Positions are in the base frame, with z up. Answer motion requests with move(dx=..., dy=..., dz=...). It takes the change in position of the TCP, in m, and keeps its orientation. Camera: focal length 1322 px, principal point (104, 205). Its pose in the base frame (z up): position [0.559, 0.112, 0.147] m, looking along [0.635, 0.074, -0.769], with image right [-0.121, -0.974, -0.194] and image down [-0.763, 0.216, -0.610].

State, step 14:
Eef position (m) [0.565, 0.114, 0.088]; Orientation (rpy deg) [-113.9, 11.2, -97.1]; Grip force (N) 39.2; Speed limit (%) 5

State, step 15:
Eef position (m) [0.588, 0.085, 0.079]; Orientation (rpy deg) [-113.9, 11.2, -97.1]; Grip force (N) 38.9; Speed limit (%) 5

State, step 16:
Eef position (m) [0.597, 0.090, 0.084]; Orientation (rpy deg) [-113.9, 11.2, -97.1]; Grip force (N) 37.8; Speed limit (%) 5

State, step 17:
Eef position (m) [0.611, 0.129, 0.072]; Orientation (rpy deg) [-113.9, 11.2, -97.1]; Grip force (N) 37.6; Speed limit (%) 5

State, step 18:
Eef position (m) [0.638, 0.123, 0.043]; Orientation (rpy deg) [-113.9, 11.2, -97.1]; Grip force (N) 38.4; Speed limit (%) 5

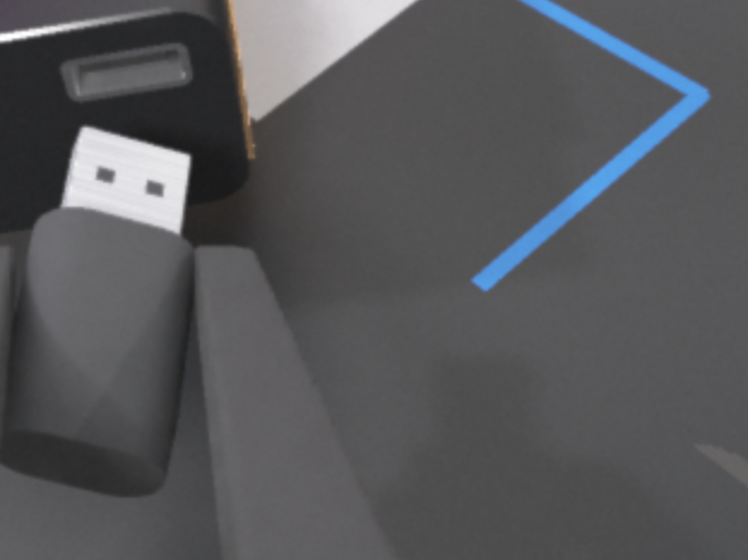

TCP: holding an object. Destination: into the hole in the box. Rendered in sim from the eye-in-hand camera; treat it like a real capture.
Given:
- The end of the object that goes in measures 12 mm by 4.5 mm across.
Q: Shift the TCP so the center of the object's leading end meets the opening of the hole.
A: move(dx=0.012, dy=-0.001, dz=0.000)
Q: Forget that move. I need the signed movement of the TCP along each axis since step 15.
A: [0.050, 0.038, -0.036]
